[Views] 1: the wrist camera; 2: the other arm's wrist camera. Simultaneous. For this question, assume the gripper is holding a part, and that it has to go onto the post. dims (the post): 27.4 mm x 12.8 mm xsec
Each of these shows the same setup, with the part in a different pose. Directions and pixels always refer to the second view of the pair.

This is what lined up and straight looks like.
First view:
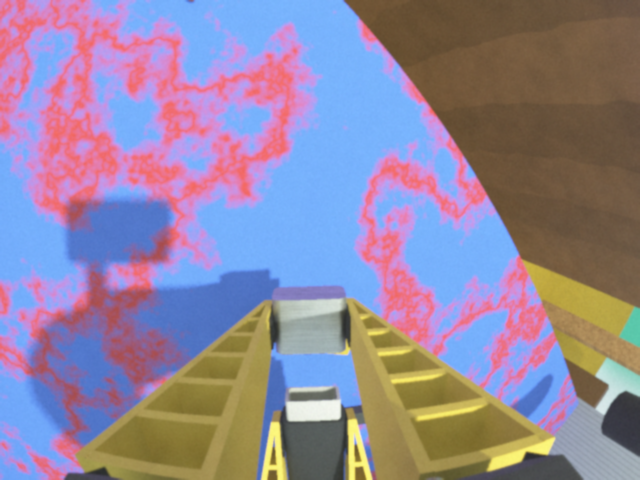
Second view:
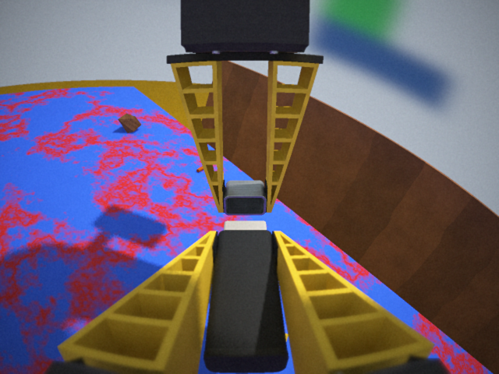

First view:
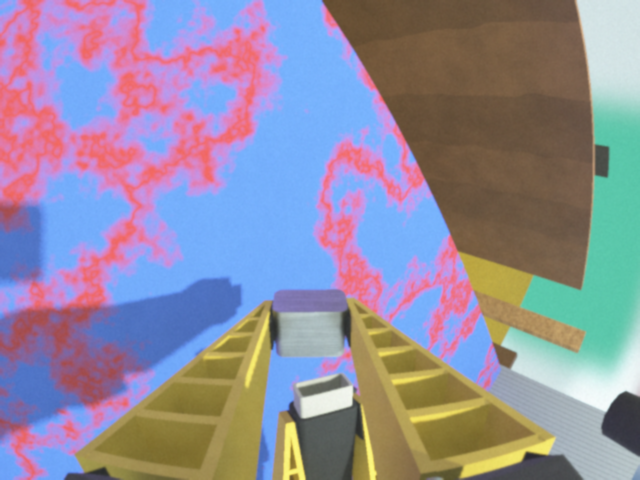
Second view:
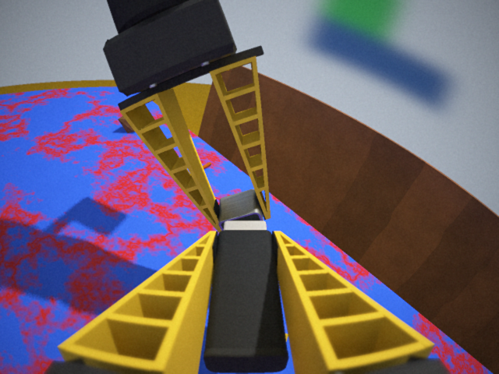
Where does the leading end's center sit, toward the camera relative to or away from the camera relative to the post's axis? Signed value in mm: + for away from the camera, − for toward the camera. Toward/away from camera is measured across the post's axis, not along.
9.6
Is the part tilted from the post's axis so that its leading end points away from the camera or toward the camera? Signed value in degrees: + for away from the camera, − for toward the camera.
11.2
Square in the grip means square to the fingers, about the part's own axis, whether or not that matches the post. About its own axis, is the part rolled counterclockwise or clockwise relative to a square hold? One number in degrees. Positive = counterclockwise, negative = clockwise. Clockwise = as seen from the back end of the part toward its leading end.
-0.2
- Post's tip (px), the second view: (245, 228)

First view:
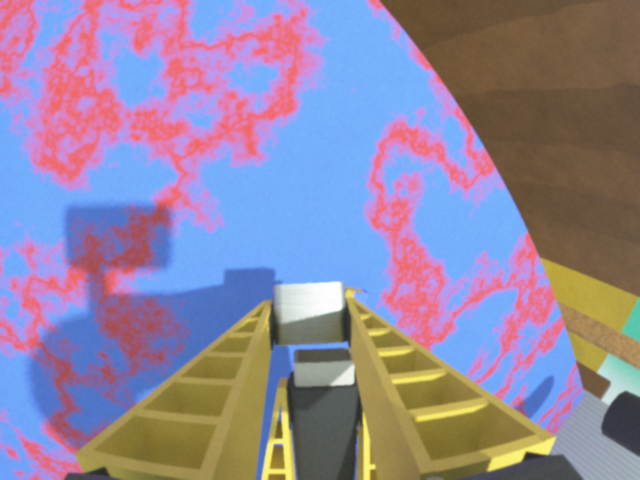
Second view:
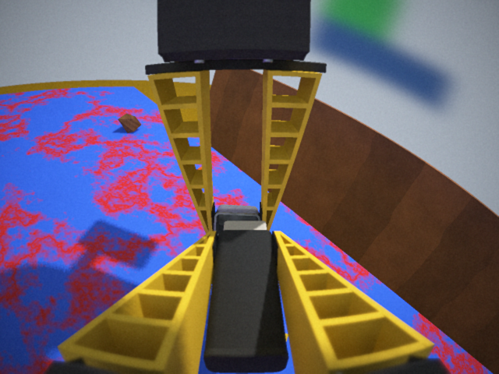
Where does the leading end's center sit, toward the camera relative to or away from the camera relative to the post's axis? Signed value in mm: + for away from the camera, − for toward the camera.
1.7
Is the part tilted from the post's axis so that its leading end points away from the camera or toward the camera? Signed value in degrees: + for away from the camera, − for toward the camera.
-19.9
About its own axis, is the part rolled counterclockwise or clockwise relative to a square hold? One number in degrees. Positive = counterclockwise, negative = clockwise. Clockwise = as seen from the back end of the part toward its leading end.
3.3
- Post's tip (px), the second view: (245, 228)
